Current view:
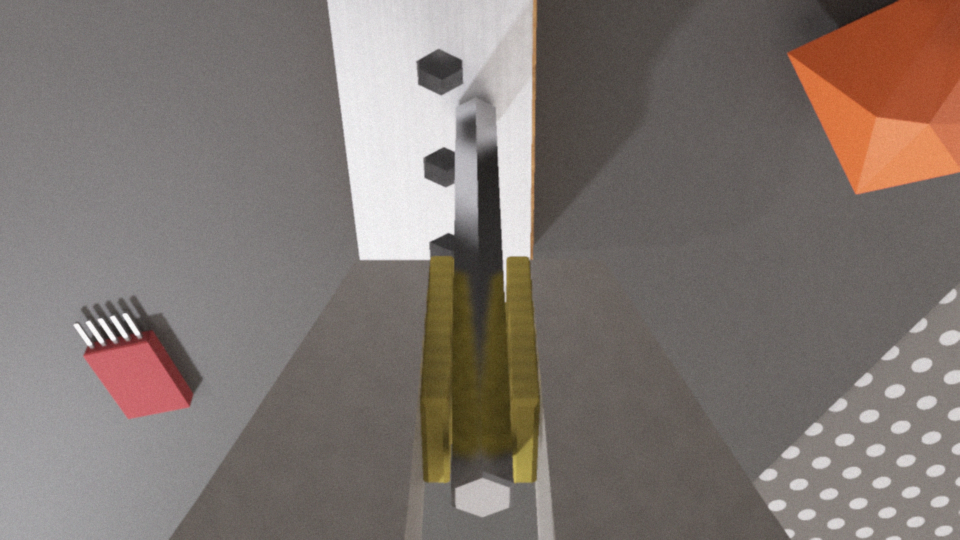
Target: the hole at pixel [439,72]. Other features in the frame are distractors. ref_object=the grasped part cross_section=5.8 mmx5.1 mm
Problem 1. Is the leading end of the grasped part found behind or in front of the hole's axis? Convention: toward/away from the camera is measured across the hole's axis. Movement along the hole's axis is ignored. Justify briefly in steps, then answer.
Tip at (475, 116), hole at (439, 72)
Gap along the axis ≈ 0.2 mm
Pushed straight in, it lands at (475, 115)
Its miss has a component of 41.6 px away from the viewer
Scale that way ≈ 7.07 px/mm
Offset = 41.6 / 7.07 = 5.9 mm
Answer: behind

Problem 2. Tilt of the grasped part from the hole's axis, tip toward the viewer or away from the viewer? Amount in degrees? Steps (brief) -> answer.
If it were straight, the grasped part would be seen about 31° from end-on
It's seen about 31° from end-on
Its rear end leans 31 - 31 = 0°
Answer: 0°

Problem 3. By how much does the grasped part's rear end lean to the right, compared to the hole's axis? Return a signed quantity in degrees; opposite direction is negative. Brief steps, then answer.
Tip at (475, 116)
50 mm back along its center line: (480, 408)
If it were straight, that would be at (475, 408)
The difference has a component of 5.8 px to the right
At about 11.31 px/mm, that's 5.8 / 11.31 = 0.5 mm
Its rear end leans asin(0.5 / 50) = 1° that way, so its tip points to the left
Answer: 1
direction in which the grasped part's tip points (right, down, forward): [-0.01, -0.63, 0.77]
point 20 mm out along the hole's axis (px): (434, 162)
